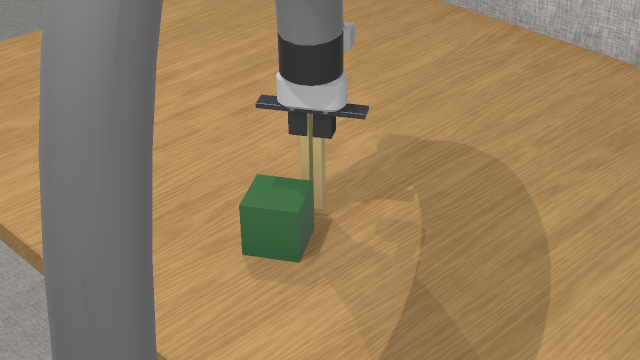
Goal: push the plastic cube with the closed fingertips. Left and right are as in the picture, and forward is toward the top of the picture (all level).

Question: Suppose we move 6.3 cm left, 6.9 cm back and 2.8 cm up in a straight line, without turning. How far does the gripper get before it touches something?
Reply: About 2.4 cm
